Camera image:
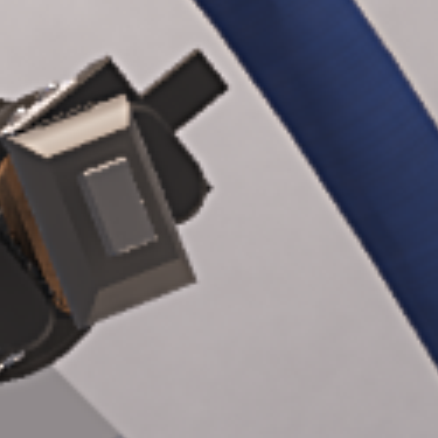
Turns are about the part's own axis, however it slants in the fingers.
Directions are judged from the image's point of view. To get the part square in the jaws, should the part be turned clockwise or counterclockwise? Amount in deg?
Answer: Counterclockwise, 17.7 deg
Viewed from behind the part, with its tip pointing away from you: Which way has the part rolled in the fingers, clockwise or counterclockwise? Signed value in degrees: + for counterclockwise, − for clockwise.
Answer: +17.7
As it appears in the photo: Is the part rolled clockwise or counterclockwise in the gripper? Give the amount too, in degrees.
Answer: Clockwise, 17.7 deg
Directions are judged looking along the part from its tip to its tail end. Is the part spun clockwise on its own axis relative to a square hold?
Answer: Yes
